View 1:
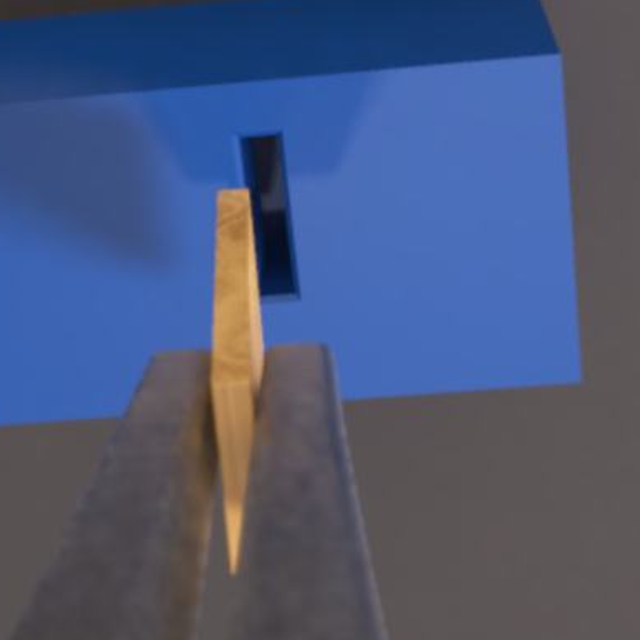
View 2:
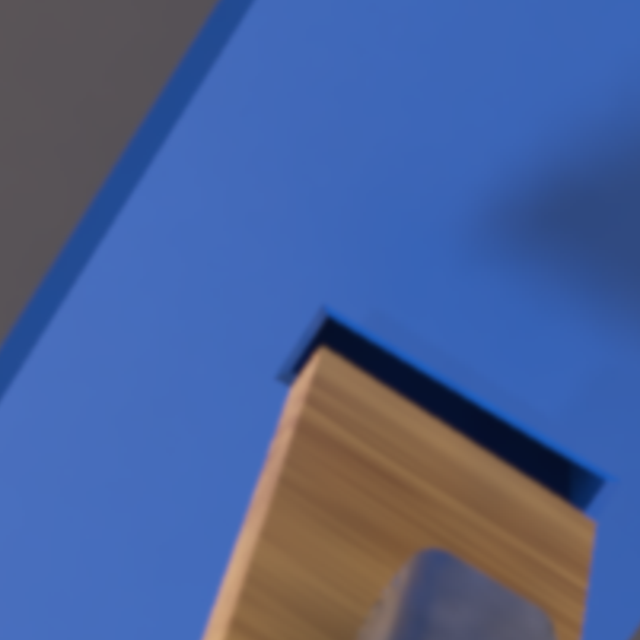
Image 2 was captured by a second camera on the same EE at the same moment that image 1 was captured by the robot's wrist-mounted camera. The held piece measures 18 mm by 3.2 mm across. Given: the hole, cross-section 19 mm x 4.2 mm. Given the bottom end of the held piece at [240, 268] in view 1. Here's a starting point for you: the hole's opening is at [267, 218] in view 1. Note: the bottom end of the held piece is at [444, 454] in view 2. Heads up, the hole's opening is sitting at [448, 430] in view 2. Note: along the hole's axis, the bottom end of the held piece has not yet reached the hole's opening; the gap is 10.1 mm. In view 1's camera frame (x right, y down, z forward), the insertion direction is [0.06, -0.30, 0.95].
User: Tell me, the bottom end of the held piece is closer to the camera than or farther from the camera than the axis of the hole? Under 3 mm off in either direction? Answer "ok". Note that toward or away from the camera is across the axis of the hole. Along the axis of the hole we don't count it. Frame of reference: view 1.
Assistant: ok
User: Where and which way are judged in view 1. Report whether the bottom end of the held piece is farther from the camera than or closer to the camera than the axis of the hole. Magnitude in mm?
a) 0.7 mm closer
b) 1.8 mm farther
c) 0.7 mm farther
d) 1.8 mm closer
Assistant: b
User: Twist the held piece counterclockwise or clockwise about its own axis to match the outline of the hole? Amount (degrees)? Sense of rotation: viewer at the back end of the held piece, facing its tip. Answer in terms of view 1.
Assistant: 1 deg counterclockwise
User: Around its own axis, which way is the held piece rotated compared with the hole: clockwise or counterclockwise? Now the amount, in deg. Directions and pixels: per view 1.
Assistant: 1 deg clockwise
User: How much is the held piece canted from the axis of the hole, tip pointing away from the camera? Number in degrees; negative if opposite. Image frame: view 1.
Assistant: -1
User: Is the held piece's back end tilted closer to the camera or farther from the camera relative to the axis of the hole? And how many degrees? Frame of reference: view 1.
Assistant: 1 deg farther
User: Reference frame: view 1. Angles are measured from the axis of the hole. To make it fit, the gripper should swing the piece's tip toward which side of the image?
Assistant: Right
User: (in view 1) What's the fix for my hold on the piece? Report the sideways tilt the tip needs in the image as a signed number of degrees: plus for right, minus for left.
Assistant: 4°
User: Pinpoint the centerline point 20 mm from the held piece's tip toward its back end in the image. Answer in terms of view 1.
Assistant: [240, 357]
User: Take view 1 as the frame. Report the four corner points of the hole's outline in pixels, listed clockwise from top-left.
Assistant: [238, 139], [276, 136], [295, 296], [257, 299]
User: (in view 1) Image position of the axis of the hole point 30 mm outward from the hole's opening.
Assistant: [251, 339]
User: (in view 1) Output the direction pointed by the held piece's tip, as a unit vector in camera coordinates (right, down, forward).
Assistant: [0.00, -0.32, 0.95]
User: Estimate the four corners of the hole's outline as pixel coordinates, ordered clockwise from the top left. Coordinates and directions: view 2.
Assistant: [326, 317], [607, 484], [567, 540], [288, 375]
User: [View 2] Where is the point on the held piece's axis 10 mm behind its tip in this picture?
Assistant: [425, 536]
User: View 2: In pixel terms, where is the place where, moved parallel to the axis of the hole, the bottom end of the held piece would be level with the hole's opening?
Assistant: [452, 386]
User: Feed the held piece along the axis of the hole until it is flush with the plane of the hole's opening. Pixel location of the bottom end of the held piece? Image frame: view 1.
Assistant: [246, 231]
